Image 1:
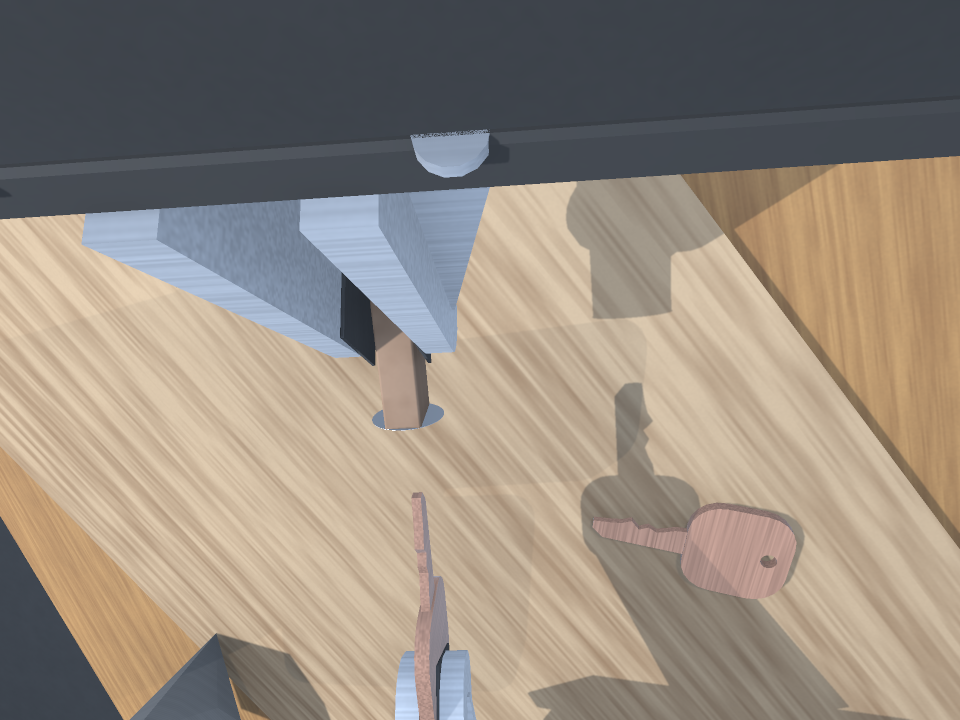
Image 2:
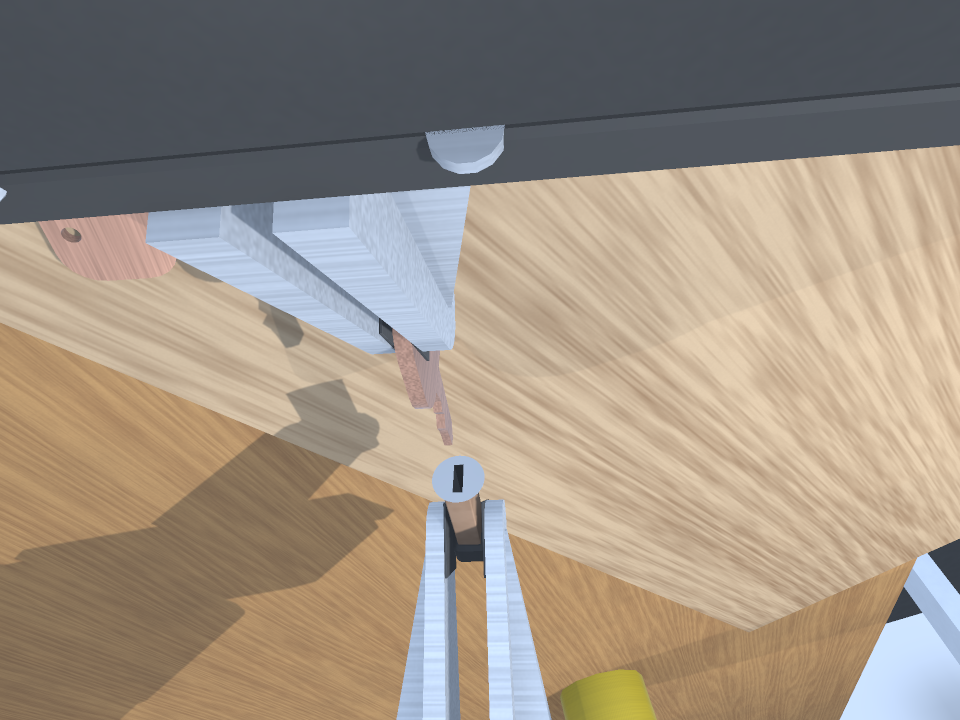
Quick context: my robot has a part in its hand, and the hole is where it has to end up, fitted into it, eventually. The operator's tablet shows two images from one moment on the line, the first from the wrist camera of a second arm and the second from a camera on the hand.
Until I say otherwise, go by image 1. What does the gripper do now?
It's lined up and straight, so guide it straight in.
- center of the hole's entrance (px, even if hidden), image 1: [408, 415]
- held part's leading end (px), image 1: [416, 495]
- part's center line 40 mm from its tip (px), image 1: [434, 662]
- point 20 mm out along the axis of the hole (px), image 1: [418, 511]
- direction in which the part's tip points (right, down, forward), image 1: [-0.06, -0.95, -0.29]
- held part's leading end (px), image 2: [448, 441]
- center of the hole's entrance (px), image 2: [458, 478]
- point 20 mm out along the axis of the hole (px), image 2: [446, 432]
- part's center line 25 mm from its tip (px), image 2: [430, 370]
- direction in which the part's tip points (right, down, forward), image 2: [0.10, 0.66, 0.74]
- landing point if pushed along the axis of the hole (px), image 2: [458, 478]
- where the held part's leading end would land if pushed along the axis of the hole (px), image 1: [408, 415]
